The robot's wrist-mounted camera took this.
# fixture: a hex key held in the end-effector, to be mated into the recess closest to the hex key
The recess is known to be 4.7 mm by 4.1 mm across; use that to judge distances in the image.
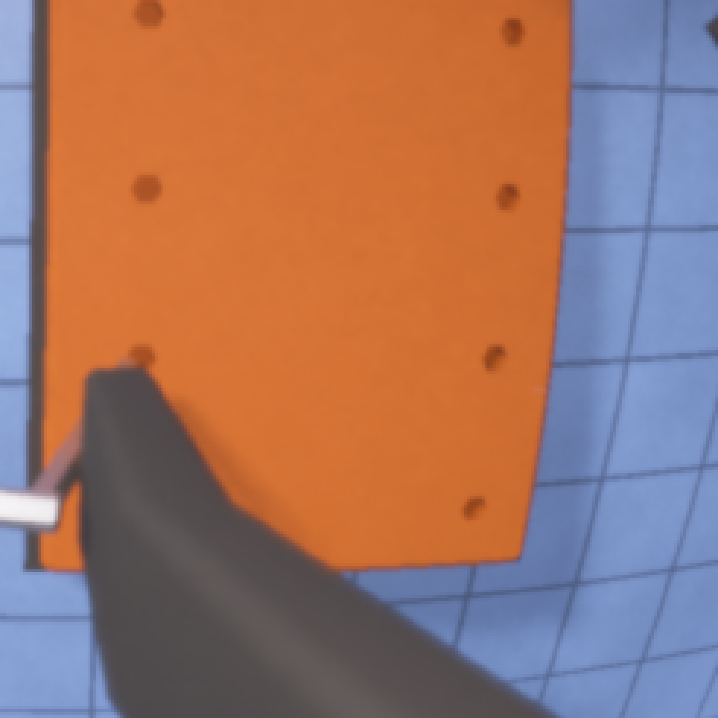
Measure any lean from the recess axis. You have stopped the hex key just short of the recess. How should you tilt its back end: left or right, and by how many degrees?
Right, 13°
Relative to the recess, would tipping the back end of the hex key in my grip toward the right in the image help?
Yes
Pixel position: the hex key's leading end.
[127, 369]
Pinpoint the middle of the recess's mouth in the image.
[141, 358]
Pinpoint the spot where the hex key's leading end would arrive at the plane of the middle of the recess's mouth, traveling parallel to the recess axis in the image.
[124, 356]
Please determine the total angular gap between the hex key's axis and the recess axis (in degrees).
13 deg
